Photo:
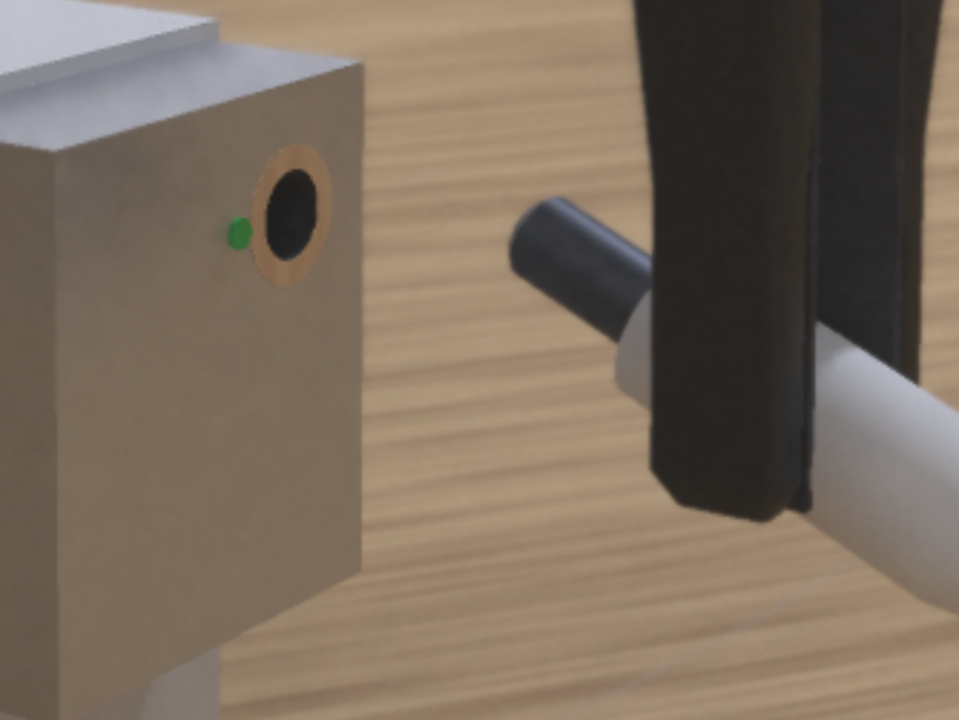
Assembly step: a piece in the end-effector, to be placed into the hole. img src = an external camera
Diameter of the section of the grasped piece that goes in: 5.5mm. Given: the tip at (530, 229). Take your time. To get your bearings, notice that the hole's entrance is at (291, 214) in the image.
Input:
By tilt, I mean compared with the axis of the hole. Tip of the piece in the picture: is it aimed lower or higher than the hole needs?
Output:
higher

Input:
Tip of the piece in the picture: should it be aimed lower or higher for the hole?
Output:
lower

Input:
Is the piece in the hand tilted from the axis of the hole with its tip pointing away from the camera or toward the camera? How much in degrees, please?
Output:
Away, 0.4°

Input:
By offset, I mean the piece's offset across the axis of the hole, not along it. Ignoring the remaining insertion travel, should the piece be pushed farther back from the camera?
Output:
No.

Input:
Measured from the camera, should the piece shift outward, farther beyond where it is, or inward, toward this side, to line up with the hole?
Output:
Inward

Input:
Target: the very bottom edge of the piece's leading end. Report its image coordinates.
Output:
(515, 257)

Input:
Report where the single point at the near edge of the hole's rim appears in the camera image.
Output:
(265, 210)

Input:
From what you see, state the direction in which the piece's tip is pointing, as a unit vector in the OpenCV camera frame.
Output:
[-0.71, -0.44, 0.55]

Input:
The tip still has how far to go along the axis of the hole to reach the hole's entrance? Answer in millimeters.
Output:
15.0 mm

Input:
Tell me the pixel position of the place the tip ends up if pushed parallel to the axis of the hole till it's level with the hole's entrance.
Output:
(324, 195)
